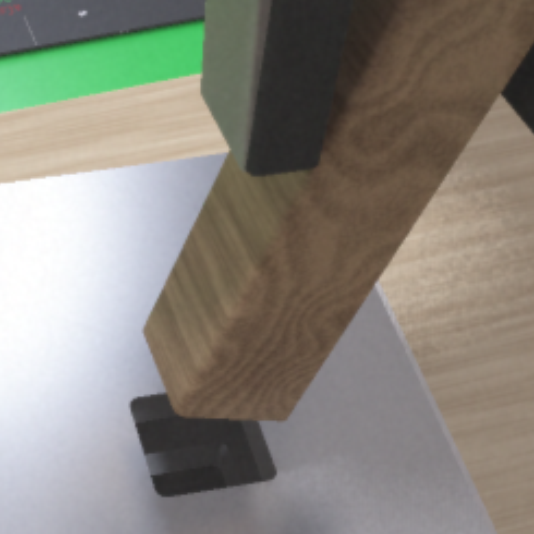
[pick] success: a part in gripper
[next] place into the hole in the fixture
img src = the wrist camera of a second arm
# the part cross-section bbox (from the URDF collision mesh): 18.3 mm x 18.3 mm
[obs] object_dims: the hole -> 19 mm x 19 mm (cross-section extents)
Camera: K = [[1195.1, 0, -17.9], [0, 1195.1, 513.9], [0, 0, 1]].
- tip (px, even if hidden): (213, 375)
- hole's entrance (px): (201, 437)
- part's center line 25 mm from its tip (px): (290, 238)
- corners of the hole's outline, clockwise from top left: (127, 398), (243, 380), (279, 479), (157, 499)
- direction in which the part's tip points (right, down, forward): [-0.26, 0.63, 0.73]
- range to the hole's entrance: 18.8 cm
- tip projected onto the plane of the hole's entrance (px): (199, 429)
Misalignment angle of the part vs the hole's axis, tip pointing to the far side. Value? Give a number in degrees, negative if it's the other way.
-14
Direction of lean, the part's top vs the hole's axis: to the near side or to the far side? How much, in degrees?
far side, 14°
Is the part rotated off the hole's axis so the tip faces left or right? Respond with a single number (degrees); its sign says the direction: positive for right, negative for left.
-13
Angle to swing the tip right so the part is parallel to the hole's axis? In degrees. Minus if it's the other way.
13
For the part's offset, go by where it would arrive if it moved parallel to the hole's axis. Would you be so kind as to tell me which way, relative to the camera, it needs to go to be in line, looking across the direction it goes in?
Toward the camera
